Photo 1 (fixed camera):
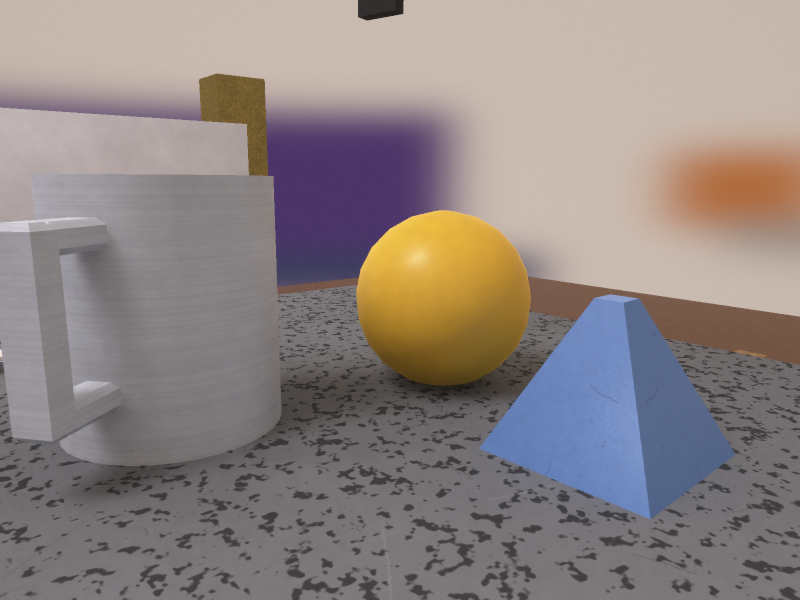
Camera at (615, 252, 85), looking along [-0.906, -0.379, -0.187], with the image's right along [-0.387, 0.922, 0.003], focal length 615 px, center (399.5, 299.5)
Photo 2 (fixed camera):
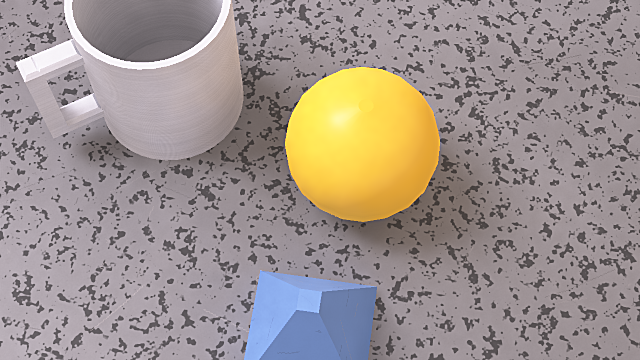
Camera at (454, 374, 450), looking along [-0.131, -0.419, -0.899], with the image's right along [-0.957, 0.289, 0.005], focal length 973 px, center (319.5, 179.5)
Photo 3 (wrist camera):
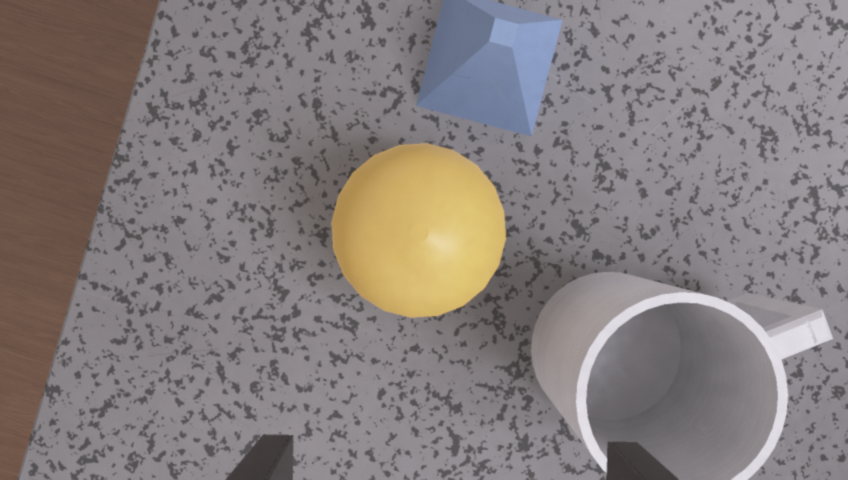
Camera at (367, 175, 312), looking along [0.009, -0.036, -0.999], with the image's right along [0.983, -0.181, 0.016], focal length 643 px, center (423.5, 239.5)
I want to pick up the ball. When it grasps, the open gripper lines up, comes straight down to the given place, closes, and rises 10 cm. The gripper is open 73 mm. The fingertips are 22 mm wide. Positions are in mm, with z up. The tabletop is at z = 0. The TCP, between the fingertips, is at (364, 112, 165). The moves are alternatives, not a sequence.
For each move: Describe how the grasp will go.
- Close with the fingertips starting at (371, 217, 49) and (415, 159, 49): It slips out of the fingers as they lift.
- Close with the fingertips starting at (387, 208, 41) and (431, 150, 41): A finger hits the ball on the way in.
